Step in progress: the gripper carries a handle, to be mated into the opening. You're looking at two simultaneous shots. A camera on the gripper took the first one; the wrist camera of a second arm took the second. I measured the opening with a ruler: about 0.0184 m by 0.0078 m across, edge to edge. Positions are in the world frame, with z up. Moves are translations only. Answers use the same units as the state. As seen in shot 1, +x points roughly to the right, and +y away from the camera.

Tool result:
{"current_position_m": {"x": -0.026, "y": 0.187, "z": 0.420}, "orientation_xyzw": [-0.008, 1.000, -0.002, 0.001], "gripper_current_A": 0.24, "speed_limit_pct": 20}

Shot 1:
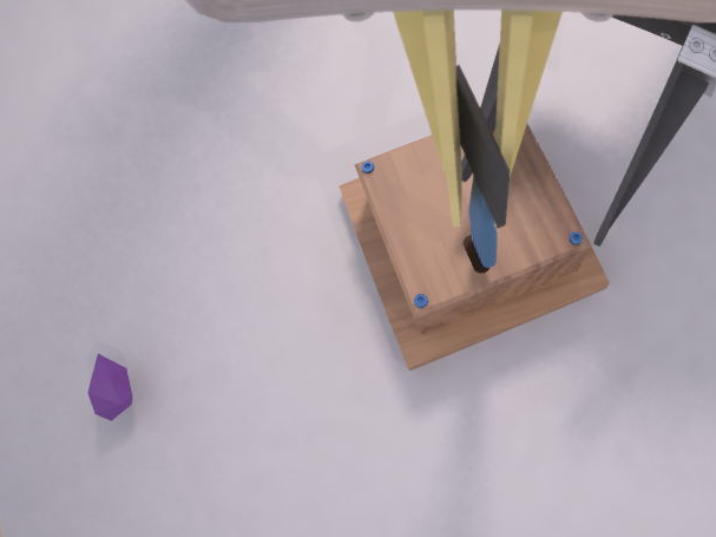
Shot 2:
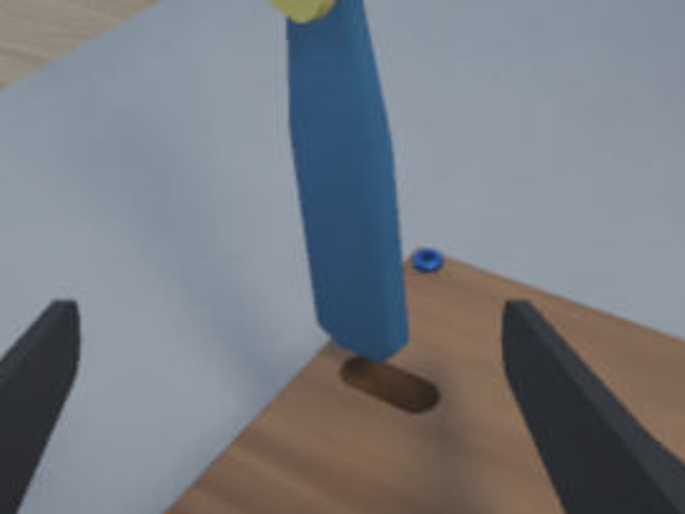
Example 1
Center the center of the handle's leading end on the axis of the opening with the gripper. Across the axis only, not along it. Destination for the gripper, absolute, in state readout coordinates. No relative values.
{"x": -0.029, "y": 0.189, "z": 0.420}
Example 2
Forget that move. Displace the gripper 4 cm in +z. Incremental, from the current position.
{"x": 0.000, "y": 0.000, "z": 0.040}
